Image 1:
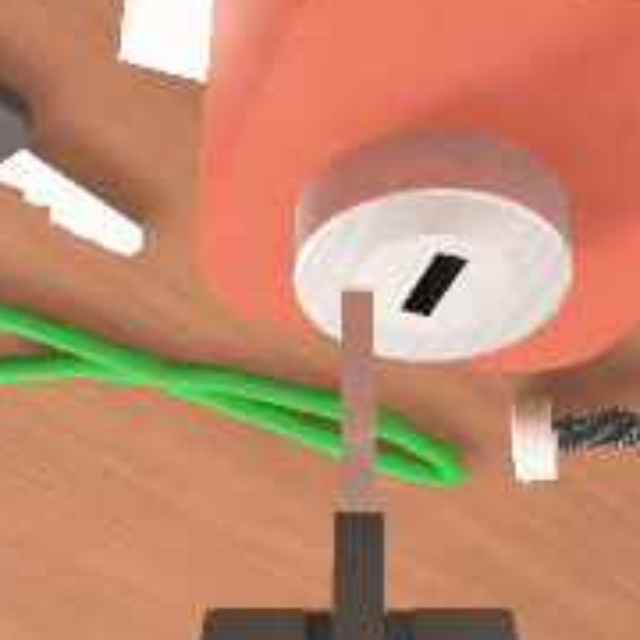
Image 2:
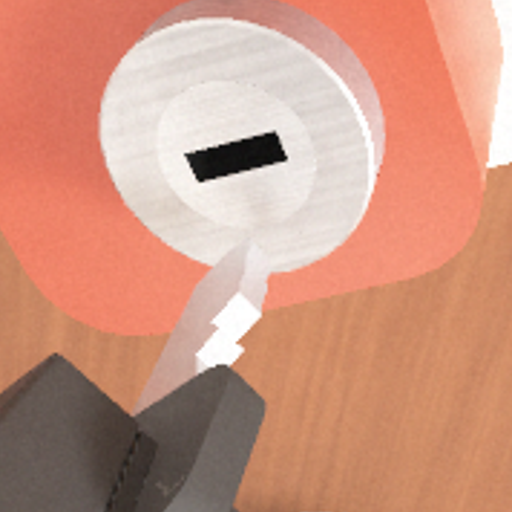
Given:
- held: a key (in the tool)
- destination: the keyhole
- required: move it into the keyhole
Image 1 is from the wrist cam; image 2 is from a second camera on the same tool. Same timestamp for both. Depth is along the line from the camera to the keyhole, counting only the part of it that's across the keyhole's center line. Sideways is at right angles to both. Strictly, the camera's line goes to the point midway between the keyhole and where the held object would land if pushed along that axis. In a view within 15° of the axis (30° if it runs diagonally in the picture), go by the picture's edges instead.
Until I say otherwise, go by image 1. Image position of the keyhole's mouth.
[433, 284]
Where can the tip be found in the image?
[357, 295]
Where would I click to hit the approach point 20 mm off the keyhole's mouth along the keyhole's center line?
[439, 472]
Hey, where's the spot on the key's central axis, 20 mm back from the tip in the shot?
[358, 491]
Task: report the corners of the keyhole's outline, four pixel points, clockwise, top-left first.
[437, 251], [469, 259], [429, 316], [398, 309]
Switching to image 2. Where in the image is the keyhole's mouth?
[236, 157]
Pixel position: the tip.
[248, 254]
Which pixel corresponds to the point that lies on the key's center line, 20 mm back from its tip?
[191, 379]
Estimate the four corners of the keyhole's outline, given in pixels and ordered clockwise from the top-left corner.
[184, 153], [276, 130], [288, 160], [198, 183]
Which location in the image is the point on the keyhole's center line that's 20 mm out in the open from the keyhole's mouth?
[176, 267]
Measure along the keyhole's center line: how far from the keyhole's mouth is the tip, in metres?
0.0041 m
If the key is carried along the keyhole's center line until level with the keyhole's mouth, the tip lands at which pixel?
[257, 233]
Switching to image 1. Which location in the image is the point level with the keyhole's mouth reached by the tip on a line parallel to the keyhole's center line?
[357, 258]
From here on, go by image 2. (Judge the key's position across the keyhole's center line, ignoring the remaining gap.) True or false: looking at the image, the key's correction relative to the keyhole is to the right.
False
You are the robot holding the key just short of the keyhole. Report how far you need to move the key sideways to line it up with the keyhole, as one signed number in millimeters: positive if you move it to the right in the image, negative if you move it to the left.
-4.9 mm
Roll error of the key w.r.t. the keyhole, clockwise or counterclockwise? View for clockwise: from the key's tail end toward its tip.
counterclockwise
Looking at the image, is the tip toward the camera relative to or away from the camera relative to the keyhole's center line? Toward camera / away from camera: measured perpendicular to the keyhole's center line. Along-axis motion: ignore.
away
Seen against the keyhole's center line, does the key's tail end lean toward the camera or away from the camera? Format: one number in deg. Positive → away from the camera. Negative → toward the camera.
0
